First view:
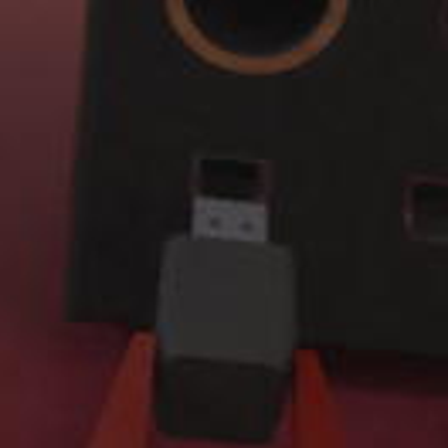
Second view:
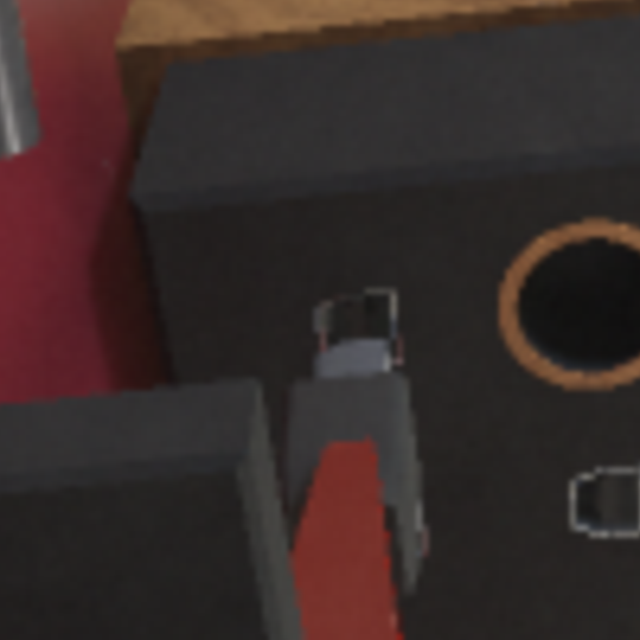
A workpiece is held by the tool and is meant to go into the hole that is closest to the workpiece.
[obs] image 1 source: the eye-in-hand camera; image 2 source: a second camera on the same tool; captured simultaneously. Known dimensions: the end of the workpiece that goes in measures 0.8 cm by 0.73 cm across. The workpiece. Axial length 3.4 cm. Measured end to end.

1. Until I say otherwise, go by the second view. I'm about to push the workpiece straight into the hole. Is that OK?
Yes. It's lined up and straight, so slide it straight in.
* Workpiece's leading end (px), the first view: [227, 227]
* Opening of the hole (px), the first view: [229, 188]
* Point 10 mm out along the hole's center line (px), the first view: [228, 231]
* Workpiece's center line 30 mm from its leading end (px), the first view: [221, 380]
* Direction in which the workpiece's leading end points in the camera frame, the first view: [-0.04, -0.45, 0.89]
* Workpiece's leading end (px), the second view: [356, 372]
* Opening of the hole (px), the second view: [358, 330]
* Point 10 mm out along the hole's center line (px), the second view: [355, 377]
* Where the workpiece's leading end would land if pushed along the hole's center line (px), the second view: [358, 330]
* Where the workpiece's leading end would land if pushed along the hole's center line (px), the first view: [229, 188]
